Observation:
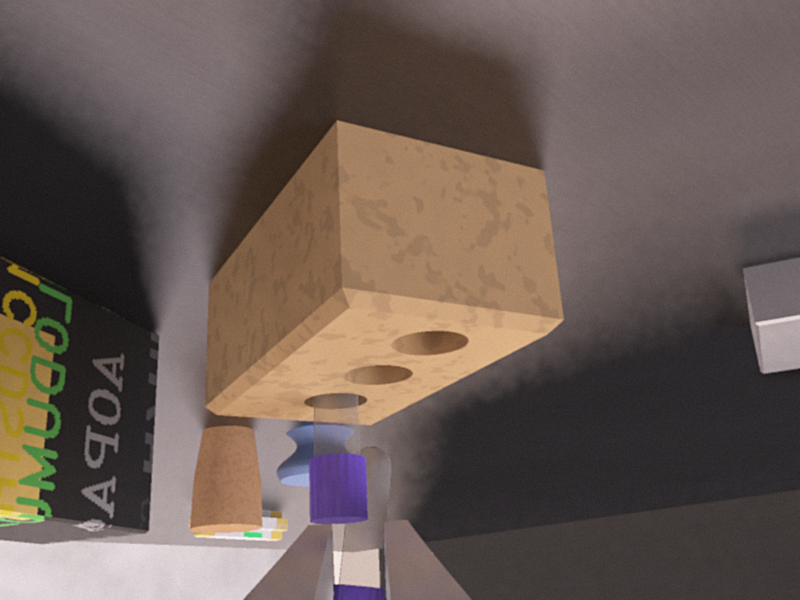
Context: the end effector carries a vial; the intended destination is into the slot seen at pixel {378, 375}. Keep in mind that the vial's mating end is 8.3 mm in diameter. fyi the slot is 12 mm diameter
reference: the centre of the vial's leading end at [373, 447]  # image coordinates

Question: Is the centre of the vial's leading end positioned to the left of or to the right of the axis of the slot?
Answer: left

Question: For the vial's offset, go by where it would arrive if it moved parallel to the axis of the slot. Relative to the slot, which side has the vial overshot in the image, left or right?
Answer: Left

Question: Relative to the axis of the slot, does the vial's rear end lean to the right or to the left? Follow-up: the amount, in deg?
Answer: 8° left

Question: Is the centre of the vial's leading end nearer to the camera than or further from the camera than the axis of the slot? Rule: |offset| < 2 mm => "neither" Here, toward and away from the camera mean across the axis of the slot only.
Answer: further

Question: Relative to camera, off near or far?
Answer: Far

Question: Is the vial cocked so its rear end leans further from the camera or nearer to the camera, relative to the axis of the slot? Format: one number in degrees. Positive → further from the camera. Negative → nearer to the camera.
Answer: 1

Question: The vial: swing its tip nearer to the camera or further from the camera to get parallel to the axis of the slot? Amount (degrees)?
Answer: 1° further
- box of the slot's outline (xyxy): [343, 365, 412, 384]
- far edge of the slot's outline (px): [378, 384]
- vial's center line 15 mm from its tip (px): [365, 519]
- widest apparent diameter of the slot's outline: 70 px
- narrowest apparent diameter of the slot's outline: 20 px
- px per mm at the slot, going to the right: 5.8

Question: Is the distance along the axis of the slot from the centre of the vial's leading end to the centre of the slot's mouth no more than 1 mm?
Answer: no
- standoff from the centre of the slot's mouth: 4.5 mm
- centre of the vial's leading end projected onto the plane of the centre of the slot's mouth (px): [372, 426]
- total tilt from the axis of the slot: 8°
